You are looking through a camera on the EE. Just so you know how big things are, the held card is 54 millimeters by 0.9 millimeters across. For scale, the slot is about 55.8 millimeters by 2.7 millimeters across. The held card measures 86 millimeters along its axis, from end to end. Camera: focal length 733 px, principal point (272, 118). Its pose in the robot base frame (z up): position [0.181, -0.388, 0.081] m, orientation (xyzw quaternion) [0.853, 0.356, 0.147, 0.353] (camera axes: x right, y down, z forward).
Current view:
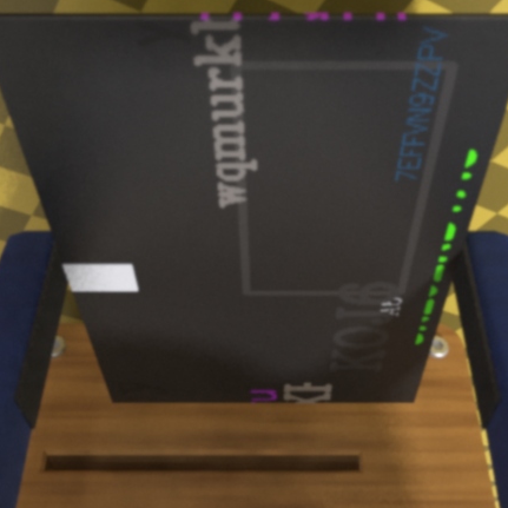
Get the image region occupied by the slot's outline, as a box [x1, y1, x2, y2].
[43, 453, 360, 469]

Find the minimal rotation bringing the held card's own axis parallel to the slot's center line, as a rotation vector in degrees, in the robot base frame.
[0, 0, 0]

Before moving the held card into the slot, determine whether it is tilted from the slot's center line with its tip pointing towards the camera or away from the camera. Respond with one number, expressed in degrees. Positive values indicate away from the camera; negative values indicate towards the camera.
0

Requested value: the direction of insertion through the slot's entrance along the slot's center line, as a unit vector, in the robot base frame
[0.71, -0.70, 0.00]

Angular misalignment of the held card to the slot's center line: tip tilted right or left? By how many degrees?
0°

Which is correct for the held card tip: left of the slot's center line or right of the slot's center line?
Right

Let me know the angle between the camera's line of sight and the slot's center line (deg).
20

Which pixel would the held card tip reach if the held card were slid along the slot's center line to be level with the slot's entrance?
(263, 415)

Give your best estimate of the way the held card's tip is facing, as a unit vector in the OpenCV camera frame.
[0.00, 0.71, 0.71]

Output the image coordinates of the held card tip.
(263, 401)

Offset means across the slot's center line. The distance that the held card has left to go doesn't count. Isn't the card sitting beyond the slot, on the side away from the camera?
Yes

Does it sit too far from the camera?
Yes.

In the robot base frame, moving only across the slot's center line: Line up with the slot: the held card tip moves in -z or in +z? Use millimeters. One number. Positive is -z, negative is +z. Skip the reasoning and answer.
-8

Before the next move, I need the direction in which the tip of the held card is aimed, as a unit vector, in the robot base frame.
[0.71, -0.70, 0.00]

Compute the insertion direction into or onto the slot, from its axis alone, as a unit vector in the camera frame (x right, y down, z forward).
[0.00, 0.71, 0.71]

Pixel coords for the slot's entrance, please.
(202, 461)

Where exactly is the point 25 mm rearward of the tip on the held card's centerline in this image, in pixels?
(261, 331)
